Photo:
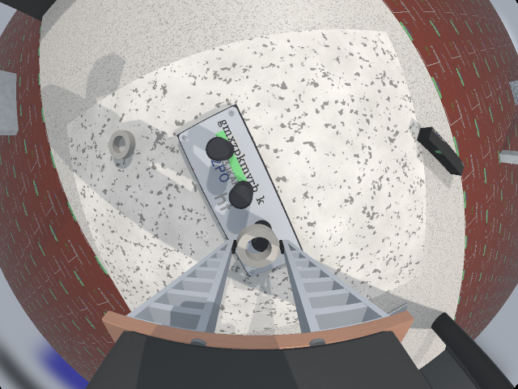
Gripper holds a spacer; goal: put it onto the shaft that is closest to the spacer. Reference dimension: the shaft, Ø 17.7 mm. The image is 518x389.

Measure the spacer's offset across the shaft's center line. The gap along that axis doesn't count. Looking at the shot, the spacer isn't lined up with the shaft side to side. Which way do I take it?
Right
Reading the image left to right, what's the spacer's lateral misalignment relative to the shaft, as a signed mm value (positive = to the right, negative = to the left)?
-5 mm
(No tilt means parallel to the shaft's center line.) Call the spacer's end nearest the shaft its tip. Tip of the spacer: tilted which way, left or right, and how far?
8° to the left
